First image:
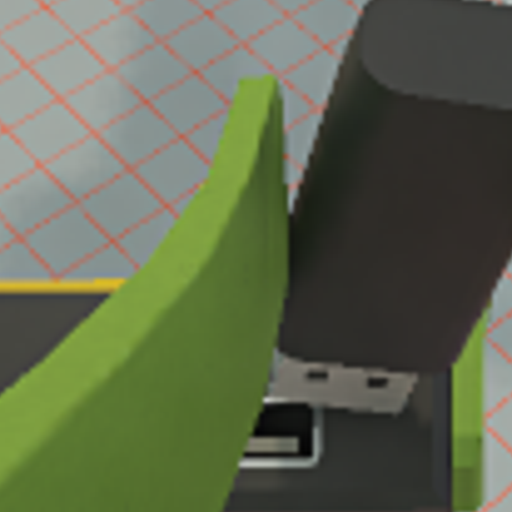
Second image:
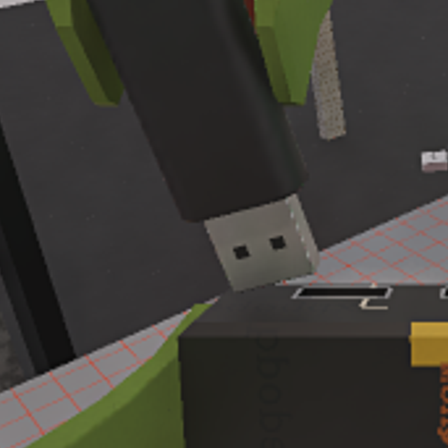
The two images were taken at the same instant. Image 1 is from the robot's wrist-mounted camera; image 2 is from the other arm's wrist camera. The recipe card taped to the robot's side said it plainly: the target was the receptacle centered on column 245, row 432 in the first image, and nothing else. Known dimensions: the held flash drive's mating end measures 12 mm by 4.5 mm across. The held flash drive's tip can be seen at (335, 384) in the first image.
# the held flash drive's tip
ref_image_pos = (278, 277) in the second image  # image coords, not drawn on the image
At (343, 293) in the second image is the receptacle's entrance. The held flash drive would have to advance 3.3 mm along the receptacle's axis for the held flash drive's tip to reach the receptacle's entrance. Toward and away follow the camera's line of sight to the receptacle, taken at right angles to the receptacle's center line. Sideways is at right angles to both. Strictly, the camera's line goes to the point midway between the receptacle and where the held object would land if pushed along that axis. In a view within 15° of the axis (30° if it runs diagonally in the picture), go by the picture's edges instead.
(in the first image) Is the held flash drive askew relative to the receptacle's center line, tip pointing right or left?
left

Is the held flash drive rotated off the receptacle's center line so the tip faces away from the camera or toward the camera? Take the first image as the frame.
toward

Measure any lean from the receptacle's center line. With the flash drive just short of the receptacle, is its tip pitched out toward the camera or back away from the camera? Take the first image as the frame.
Out toward the camera

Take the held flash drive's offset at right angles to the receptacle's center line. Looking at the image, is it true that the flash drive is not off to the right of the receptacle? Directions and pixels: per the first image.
No

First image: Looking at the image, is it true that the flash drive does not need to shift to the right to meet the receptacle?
Yes

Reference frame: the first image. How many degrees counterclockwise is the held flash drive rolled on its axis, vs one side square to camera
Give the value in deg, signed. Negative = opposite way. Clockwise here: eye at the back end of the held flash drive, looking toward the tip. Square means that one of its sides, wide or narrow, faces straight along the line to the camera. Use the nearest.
19

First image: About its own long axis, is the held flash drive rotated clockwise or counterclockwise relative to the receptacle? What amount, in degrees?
1° clockwise
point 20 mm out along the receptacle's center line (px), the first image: (214, 367)
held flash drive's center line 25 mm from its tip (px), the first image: (396, 241)
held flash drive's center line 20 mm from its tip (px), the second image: (225, 145)
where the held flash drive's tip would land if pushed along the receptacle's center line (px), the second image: (279, 299)
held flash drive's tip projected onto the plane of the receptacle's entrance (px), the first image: (338, 394)
